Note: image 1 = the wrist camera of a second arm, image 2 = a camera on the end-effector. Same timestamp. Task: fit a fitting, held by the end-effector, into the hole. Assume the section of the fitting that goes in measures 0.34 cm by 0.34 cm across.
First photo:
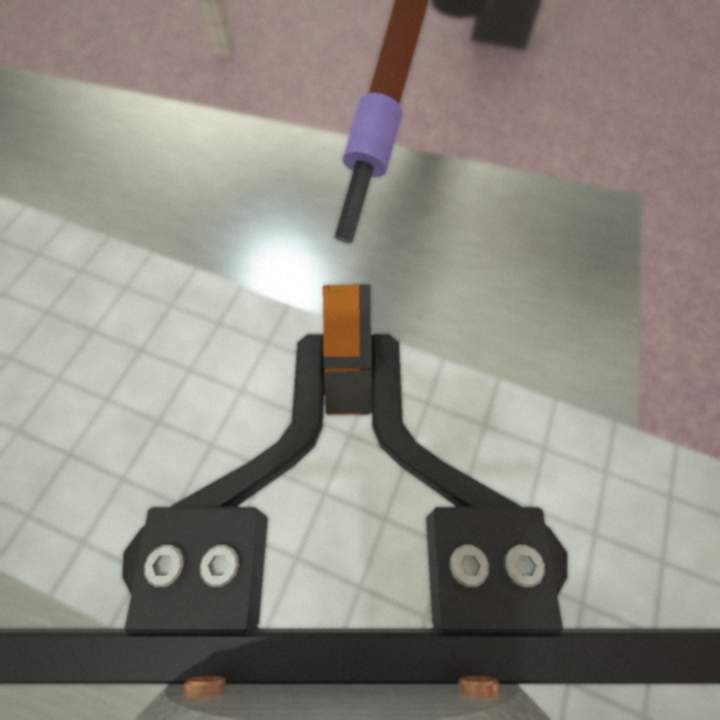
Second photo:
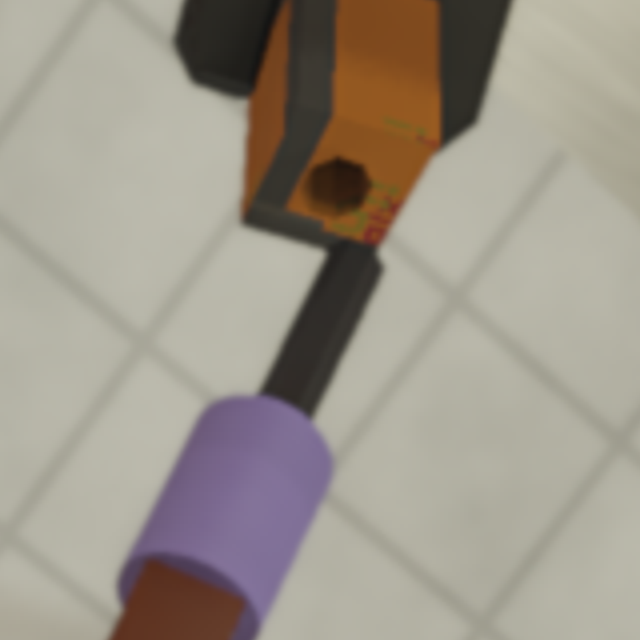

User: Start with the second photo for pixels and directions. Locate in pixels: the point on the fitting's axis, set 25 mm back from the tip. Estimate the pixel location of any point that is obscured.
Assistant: (181, 618)
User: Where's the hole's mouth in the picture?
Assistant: (336, 188)
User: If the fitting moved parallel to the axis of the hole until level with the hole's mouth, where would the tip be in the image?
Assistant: (358, 165)
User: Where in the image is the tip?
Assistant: (355, 263)
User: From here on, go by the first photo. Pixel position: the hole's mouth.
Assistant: (347, 284)
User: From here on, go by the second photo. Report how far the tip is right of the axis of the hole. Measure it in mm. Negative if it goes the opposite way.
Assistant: 1.2
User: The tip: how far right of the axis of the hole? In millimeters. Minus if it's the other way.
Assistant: 1.2
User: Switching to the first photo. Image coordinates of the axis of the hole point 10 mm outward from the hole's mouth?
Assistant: (346, 228)
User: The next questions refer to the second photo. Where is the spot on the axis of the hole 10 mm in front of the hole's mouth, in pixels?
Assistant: (332, 312)
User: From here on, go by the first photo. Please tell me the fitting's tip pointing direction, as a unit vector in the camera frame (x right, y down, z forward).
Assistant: [-0.27, 0.96, -0.02]
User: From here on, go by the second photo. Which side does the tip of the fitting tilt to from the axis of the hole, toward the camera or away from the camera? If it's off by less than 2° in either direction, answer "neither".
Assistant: toward
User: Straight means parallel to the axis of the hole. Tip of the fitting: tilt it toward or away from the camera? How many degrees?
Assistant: Away, 4°
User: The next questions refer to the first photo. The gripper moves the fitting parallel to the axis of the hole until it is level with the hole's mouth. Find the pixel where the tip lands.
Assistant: (343, 285)
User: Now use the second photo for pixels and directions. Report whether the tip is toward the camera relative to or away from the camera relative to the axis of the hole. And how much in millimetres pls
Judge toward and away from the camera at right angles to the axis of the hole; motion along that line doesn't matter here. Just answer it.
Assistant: toward, 1.5 mm
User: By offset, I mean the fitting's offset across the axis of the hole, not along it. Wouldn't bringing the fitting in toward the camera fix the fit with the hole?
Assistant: No
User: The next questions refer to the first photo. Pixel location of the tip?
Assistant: (343, 240)
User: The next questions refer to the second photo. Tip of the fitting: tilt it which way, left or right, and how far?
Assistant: 20° to the left
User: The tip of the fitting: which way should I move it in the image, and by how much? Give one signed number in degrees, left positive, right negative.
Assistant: 20°
